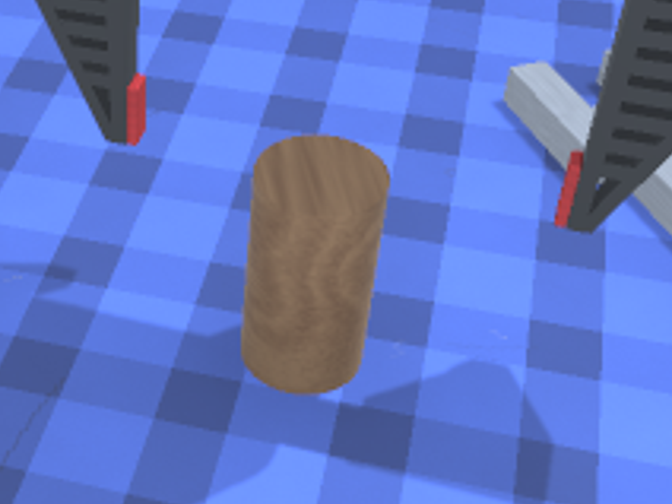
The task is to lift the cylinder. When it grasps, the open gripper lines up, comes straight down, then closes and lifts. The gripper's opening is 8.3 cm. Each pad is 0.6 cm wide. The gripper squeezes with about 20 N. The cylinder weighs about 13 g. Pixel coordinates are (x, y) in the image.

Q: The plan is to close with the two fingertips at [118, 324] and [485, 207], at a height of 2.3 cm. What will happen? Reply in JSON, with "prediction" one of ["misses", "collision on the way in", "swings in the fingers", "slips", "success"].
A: {"prediction": "success"}
